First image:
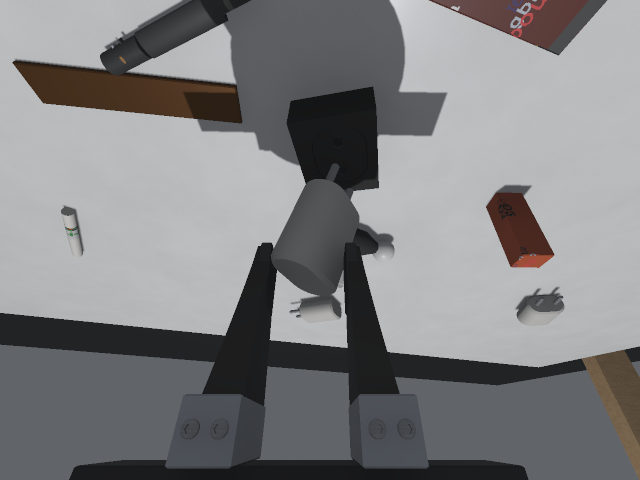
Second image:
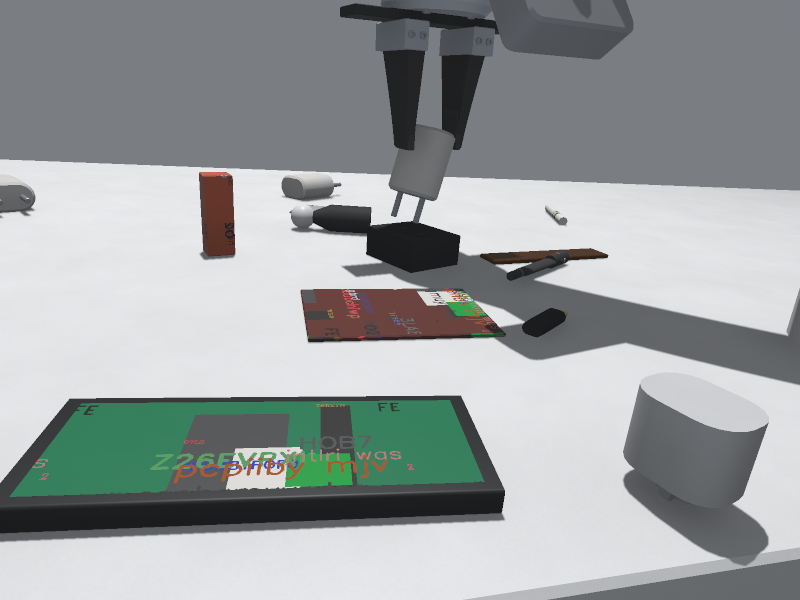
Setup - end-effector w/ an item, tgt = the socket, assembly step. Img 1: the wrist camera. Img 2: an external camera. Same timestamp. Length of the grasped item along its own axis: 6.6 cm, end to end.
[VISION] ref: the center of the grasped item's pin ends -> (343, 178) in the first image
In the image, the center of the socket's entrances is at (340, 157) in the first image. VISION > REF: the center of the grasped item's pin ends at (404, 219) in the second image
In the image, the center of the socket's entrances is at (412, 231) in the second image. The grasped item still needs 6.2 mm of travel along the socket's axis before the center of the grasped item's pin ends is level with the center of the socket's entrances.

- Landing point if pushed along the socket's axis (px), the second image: (403, 228)
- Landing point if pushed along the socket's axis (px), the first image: (343, 171)
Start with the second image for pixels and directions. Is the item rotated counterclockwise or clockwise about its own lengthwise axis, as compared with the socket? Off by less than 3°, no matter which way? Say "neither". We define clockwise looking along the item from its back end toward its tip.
Counterclockwise
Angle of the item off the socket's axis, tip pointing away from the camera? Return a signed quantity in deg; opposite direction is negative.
-12
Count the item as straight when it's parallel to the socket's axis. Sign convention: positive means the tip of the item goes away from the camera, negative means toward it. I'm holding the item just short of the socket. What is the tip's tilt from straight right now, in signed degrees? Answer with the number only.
-12
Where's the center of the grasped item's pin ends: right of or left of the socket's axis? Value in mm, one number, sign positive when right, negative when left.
-6.8
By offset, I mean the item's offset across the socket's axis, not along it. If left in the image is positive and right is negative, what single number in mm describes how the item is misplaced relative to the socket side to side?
+6.8 mm
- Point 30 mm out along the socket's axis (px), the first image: (340, 195)
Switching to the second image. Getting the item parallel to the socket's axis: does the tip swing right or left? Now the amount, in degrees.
Right, 13°
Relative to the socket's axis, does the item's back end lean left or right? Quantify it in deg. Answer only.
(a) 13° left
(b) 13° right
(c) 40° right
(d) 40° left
b
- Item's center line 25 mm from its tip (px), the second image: (414, 186)
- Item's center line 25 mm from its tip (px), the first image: (330, 211)
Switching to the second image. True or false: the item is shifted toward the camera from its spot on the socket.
False
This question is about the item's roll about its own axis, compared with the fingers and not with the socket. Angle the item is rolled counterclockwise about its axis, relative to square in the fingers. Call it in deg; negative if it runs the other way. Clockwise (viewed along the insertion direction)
31
